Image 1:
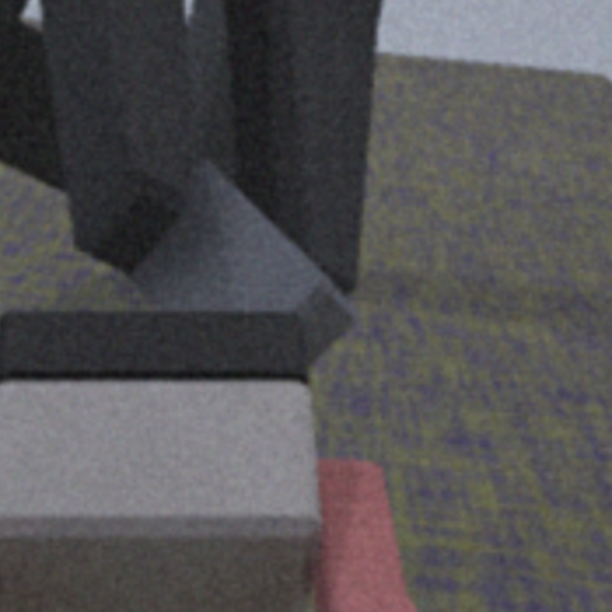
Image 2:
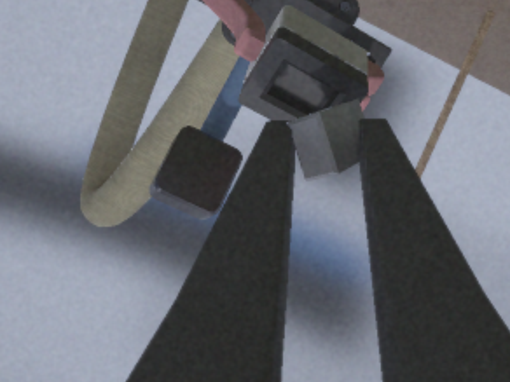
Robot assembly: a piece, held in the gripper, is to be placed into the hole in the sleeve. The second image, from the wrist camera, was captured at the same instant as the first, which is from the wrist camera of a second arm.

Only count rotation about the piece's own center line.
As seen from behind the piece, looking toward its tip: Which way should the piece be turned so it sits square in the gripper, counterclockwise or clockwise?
Clockwise
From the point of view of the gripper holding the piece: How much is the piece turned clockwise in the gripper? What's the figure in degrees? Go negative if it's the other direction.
-18
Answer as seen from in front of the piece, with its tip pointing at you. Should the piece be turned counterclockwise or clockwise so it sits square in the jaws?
Counterclockwise
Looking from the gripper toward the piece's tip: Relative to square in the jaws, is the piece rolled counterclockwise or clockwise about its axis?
Counterclockwise
